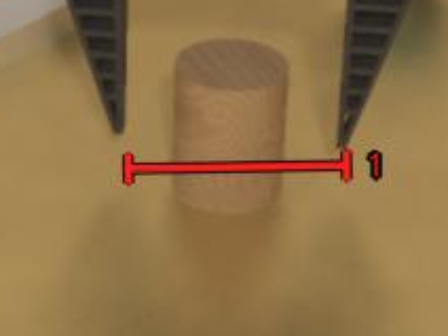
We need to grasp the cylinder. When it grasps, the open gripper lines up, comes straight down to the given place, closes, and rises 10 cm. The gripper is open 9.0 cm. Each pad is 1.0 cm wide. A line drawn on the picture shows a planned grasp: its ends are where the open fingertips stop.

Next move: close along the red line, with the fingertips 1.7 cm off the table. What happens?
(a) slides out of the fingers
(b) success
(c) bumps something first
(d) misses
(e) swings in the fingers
b
